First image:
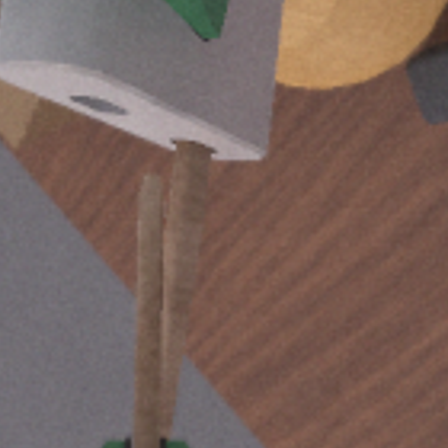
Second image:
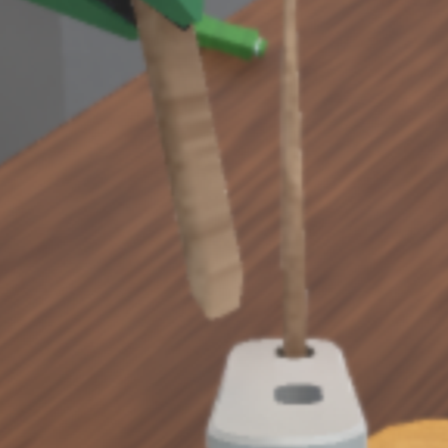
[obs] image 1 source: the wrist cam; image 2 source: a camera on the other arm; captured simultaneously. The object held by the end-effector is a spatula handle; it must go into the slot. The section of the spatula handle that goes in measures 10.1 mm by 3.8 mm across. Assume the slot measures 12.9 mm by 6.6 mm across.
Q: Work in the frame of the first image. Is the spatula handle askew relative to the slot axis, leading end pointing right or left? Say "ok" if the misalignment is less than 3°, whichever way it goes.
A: left
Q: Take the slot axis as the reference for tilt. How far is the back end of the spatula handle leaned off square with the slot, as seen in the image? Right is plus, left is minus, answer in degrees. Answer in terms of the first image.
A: 5.6°
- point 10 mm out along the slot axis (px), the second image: [297, 321]
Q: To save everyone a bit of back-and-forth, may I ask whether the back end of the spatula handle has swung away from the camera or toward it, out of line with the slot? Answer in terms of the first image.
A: Toward
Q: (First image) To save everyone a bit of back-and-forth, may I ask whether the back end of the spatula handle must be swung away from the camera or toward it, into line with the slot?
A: Away
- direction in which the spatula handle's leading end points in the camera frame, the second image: [0.19, 0.98, 0.11]
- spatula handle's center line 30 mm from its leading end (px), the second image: [180, 98]
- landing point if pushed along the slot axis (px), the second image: [225, 392]
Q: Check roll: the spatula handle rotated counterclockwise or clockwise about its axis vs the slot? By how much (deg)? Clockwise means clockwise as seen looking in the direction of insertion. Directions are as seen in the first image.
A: clockwise, 29.5°
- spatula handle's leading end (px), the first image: [152, 179]
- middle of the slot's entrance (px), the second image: [298, 393]
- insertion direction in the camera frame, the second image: [0.02, 1.00, 0.03]
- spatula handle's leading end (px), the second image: [223, 312]
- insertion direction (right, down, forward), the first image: [0.13, -0.98, 0.14]
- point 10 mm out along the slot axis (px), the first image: [91, 166]
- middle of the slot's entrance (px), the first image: [100, 105]
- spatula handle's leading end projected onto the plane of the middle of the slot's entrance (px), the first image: [161, 109]
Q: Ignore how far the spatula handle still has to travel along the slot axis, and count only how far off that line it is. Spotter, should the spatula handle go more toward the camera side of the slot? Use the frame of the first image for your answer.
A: No
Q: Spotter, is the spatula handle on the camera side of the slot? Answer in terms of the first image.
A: Yes
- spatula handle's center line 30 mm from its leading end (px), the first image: [147, 375]
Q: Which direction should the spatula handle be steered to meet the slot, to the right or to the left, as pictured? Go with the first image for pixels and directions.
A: It should be steered to the left.
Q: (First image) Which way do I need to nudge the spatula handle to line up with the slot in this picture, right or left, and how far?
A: Left, 9.6 mm
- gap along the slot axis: 11.2 mm
